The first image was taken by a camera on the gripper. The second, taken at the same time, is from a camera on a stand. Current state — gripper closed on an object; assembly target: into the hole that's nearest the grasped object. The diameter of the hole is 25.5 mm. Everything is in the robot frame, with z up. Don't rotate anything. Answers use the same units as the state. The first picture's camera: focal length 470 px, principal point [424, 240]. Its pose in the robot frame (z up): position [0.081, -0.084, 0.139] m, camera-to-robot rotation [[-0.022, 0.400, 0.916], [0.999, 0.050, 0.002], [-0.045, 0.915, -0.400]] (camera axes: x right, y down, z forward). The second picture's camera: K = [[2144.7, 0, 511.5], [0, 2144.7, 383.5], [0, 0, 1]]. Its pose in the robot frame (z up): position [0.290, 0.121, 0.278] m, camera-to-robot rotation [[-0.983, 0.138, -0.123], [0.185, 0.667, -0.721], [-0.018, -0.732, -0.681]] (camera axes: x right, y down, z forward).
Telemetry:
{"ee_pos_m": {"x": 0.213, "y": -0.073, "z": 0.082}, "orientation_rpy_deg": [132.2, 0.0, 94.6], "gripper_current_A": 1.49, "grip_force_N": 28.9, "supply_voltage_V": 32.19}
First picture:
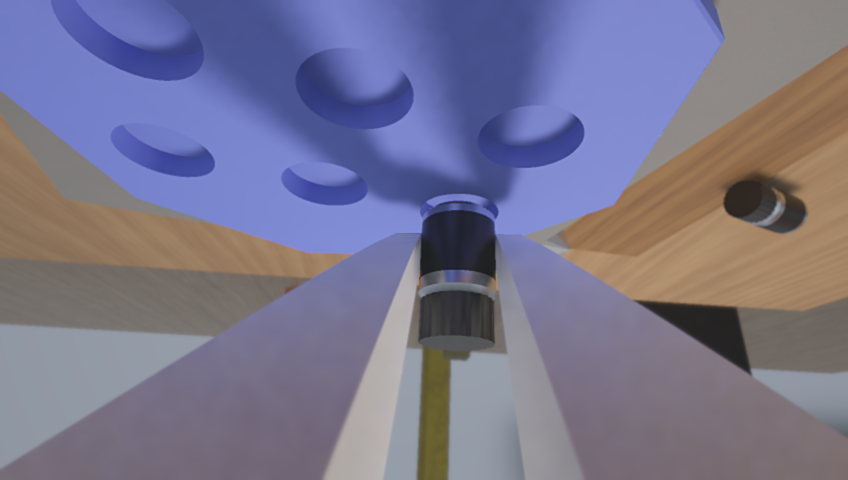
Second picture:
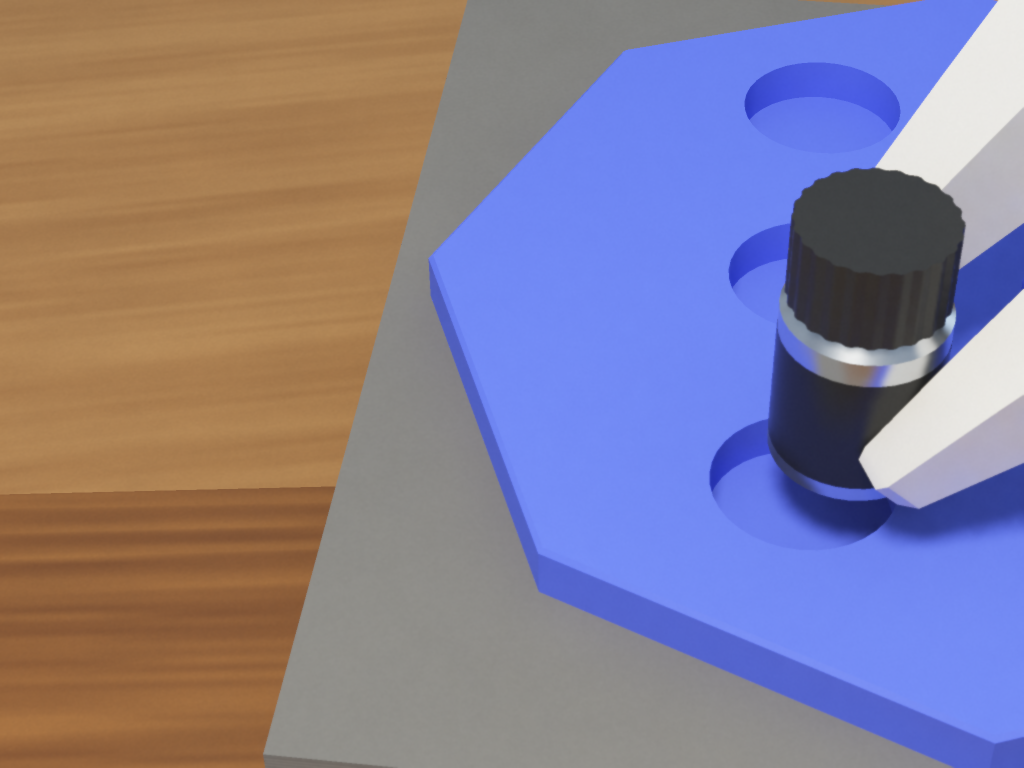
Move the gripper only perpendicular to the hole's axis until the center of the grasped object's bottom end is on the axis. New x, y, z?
{"x": 0.219, "y": -0.072, "z": 0.082}
